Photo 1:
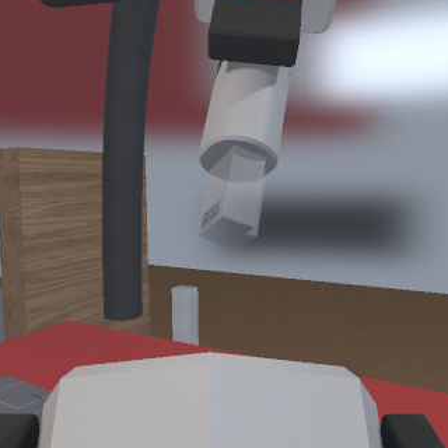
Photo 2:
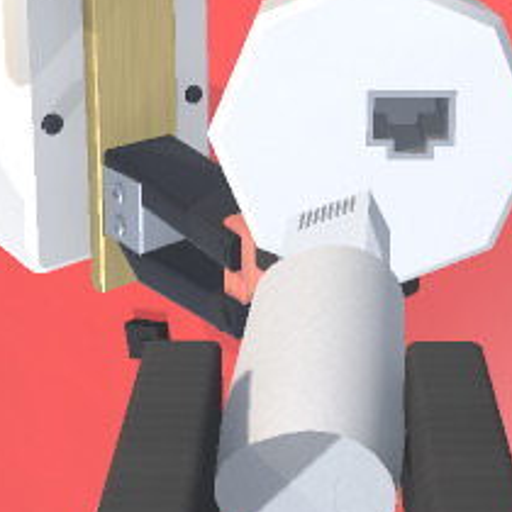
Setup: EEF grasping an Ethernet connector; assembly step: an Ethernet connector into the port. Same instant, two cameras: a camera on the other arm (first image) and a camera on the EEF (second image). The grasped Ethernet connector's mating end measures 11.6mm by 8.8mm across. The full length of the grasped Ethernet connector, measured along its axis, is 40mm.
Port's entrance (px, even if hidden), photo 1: (191, 398)
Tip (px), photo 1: (224, 232)
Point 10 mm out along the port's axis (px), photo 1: (192, 342)
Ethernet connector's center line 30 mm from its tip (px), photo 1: (247, 101)
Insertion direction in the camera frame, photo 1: [0.00, 0.87, -0.50]
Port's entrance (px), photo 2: (411, 118)
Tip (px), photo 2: (339, 223)
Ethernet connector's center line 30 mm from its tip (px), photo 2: (316, 403)
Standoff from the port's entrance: 26.9 mm
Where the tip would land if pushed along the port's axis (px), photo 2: (334, 153)
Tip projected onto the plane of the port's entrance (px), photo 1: (226, 383)
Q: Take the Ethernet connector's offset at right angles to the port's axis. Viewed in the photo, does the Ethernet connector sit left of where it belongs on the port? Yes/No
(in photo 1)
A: No
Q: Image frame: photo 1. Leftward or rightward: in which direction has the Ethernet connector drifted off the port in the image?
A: Rightward
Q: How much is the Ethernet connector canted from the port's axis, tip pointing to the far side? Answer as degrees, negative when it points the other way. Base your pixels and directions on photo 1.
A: 6
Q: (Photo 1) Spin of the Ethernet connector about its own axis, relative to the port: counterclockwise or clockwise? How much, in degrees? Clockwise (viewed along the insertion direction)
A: Counterclockwise, 25 degrees
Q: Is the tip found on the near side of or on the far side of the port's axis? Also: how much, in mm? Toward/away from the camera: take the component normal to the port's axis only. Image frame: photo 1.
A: Near side, 12.2 mm
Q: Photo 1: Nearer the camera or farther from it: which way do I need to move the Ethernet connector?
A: Farther from it.
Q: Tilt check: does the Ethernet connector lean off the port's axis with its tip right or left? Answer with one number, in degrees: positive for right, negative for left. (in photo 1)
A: -10
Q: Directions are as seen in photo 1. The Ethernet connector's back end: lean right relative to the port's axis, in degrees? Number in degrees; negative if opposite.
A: 10
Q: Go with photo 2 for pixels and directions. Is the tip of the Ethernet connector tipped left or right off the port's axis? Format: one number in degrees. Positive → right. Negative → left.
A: 8
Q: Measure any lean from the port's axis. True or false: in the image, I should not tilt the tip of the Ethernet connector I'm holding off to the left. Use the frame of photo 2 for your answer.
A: False
